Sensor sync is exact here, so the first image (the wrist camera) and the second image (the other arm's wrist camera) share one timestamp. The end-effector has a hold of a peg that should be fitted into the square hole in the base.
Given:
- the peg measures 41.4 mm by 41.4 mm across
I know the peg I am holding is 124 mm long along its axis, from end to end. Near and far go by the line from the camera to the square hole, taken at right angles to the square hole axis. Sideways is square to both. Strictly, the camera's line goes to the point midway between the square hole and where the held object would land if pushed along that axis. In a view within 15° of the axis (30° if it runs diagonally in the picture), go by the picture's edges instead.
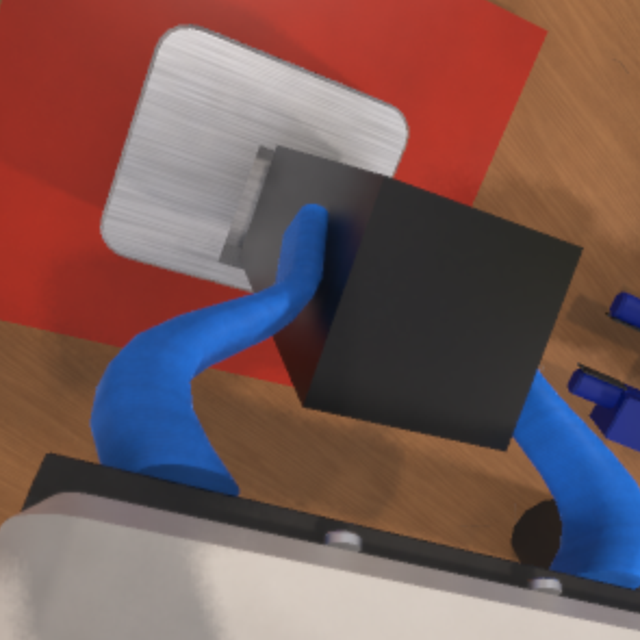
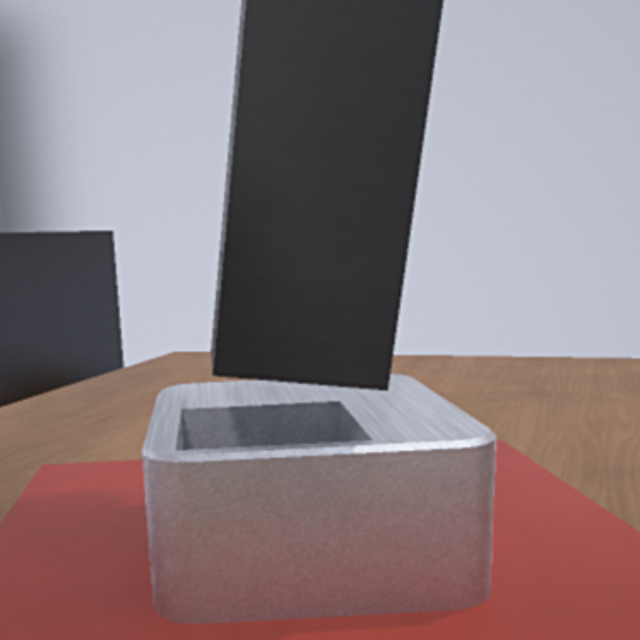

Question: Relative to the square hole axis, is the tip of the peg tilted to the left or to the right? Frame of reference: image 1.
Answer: left

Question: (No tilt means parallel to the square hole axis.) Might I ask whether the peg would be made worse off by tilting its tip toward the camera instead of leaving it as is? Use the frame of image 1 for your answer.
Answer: No

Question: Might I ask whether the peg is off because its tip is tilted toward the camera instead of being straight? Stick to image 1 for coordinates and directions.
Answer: No

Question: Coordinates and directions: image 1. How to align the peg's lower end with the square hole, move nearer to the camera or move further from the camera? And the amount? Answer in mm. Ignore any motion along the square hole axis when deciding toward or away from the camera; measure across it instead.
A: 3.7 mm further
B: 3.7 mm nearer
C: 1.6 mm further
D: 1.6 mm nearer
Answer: A

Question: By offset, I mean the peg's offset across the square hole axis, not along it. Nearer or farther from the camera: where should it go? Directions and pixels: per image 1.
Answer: farther

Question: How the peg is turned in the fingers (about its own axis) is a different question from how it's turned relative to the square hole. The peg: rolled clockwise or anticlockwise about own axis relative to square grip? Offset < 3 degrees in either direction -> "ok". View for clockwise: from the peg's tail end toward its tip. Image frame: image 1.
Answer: anticlockwise
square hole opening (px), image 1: [298, 224]
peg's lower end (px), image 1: [313, 219]
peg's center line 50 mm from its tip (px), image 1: [347, 245]
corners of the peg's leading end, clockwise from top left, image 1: [277, 144], [384, 183], [346, 289], [238, 257]
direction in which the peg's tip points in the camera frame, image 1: [-0.30, -0.17, 0.94]
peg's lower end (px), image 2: [291, 369]
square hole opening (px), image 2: [266, 423]
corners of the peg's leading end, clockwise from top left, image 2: [210, 351], [354, 364], [388, 391], [212, 376]
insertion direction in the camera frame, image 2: [0.05, 0.97, 0.24]
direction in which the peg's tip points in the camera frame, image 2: [-0.09, 0.97, 0.23]
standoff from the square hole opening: 14.2 mm
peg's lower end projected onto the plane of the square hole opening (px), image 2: [292, 422]
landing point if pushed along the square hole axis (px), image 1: [307, 209]
